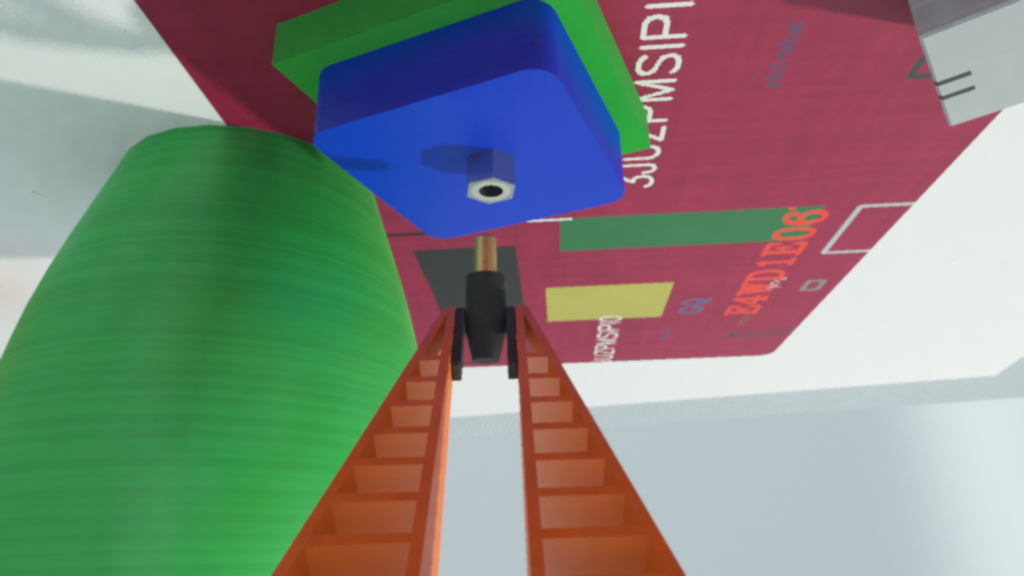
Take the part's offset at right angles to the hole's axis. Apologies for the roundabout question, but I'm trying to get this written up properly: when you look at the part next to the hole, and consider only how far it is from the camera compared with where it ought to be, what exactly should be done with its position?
Move it closer to the camera
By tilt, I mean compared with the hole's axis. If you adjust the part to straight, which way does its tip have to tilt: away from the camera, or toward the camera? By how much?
Away from the camera, 3 degrees
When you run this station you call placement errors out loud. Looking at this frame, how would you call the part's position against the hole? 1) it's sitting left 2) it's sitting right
1
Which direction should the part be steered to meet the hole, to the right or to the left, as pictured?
It should be steered to the right.
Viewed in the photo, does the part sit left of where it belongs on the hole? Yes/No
Yes
